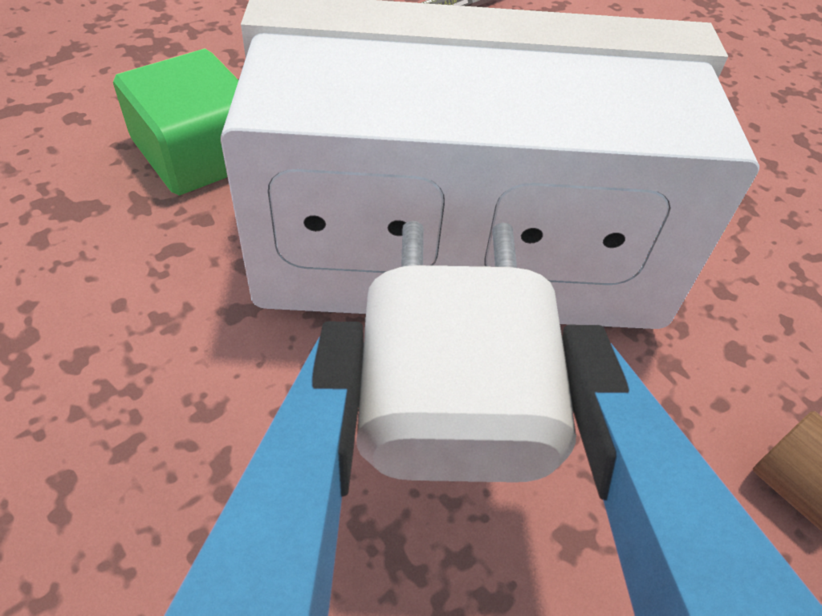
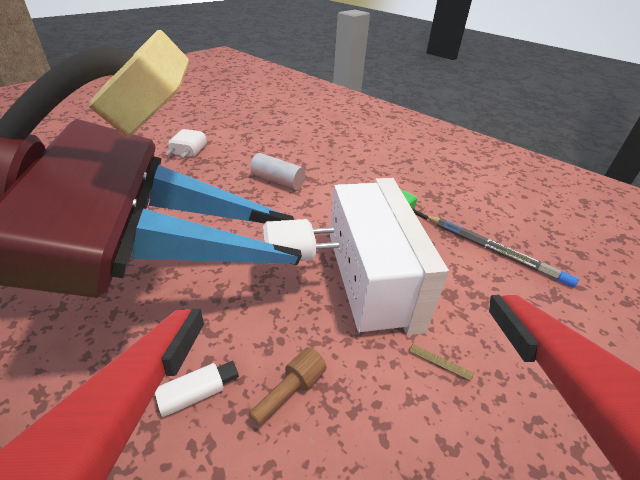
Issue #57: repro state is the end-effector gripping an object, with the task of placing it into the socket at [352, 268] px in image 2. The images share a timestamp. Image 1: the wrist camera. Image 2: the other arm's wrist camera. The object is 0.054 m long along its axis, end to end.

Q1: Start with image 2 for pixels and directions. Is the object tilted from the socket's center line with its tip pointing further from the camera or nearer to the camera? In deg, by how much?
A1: 0°
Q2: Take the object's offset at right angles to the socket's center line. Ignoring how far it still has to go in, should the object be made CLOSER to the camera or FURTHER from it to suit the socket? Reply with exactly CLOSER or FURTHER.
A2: CLOSER
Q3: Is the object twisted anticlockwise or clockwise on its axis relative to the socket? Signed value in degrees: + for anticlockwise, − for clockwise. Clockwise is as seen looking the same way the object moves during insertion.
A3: 3
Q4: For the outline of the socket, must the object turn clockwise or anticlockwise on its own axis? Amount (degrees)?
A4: clockwise, 3°
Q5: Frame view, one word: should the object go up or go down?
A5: down
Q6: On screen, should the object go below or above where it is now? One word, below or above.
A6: below
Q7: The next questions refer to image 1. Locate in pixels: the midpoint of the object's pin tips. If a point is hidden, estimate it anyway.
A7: (457, 227)
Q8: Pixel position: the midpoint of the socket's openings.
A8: (573, 238)
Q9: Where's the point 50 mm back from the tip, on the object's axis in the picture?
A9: (464, 437)
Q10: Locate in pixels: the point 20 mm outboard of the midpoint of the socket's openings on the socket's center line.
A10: (585, 305)
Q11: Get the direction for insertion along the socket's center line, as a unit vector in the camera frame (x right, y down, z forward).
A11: [0.02, -0.77, 0.63]
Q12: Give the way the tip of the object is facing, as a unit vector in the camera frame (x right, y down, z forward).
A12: [0.02, -0.77, 0.63]
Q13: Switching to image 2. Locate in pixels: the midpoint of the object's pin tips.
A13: (336, 237)
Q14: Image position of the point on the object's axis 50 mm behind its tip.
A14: (270, 242)
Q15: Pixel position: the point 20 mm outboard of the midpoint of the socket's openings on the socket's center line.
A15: (324, 271)
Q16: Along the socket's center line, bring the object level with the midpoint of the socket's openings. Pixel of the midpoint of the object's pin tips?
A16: (344, 236)
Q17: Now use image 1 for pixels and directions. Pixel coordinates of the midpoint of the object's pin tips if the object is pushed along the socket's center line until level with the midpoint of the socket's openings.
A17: (457, 206)
